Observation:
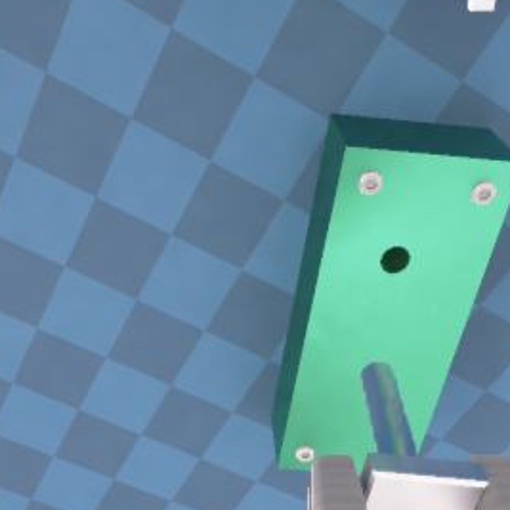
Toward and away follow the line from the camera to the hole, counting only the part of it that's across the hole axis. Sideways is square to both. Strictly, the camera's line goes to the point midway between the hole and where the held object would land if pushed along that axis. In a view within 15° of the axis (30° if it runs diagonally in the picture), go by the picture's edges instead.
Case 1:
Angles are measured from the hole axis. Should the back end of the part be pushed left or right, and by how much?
Right, 2°
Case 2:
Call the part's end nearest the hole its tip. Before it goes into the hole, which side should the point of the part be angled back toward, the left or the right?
It should be angled back toward the left.
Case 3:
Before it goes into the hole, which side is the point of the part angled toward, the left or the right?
It's angled toward the right.
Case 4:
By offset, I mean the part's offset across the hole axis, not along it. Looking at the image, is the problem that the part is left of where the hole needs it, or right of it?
It's left of it.
